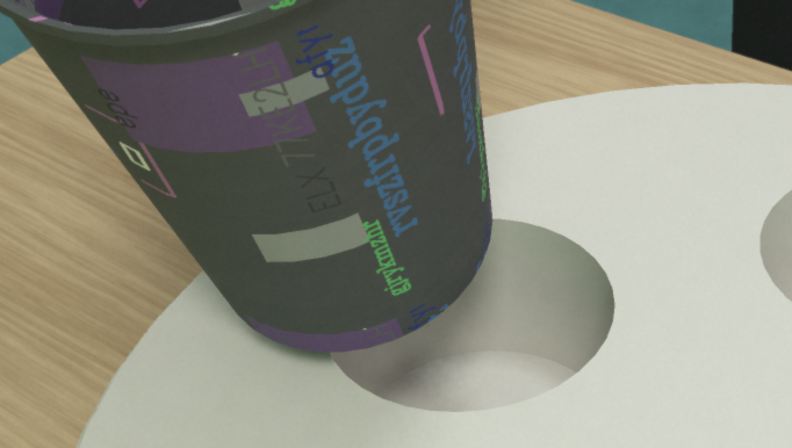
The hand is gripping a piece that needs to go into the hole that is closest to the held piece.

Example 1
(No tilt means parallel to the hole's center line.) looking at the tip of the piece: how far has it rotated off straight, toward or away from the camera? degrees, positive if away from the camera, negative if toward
+14.0°

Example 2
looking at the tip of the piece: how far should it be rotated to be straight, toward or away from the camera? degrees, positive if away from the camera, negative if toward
-14.0°

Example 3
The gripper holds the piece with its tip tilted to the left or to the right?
The tip is tilted to the right.

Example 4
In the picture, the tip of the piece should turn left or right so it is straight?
left

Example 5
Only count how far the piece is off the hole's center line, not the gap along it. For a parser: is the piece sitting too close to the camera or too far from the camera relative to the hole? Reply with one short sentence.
It is too far from the camera.

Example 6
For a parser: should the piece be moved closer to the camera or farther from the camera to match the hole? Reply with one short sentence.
It should be moved closer to the camera.

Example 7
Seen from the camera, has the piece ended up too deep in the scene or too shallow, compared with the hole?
Too deep

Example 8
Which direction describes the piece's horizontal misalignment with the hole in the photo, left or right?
Left

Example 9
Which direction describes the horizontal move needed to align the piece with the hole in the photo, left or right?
Right
